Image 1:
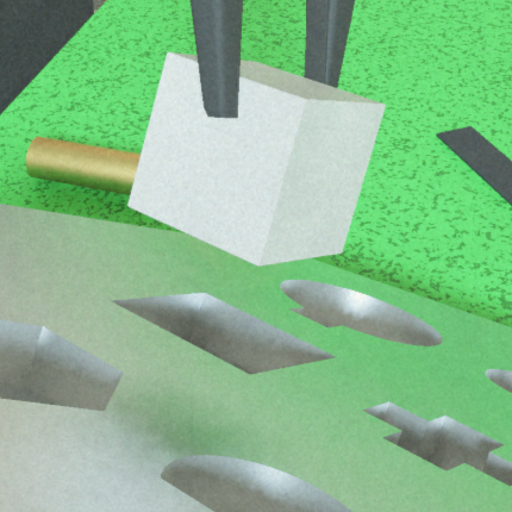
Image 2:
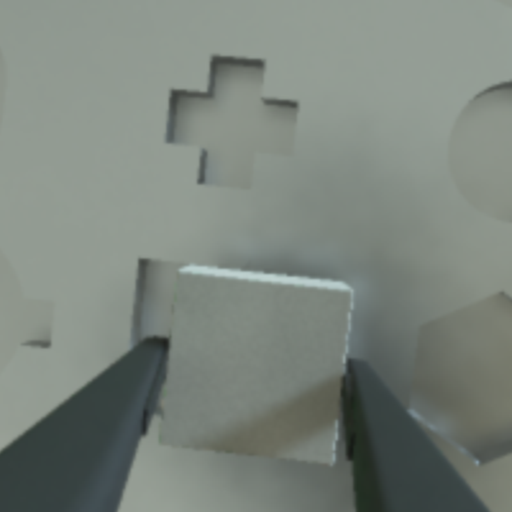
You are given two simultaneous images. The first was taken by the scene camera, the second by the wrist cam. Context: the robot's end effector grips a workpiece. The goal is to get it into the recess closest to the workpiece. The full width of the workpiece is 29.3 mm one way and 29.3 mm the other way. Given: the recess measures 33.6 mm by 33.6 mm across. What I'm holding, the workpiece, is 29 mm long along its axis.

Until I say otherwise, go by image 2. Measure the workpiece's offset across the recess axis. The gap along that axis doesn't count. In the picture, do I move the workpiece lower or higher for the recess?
Move it lower in the picture.
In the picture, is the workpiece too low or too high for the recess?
It's too high in the picture.
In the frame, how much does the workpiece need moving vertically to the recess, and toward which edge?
1.4 mm, toward the bottom edge
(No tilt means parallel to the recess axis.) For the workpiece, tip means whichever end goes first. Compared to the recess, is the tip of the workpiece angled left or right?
Left.
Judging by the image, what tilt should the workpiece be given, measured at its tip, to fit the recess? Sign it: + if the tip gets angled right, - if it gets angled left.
3°
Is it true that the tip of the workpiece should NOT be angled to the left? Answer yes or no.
yes
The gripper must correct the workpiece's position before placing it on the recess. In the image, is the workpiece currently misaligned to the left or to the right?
To the right
